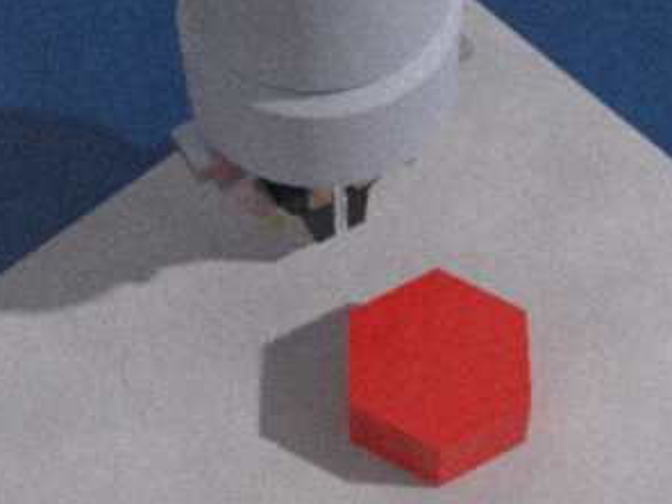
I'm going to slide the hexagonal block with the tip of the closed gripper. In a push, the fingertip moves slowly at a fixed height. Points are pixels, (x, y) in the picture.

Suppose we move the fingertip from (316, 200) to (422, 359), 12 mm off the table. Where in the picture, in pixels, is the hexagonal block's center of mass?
(437, 376)

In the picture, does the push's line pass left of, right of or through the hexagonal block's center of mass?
Through it

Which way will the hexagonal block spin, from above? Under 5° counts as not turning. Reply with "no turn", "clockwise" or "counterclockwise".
no turn
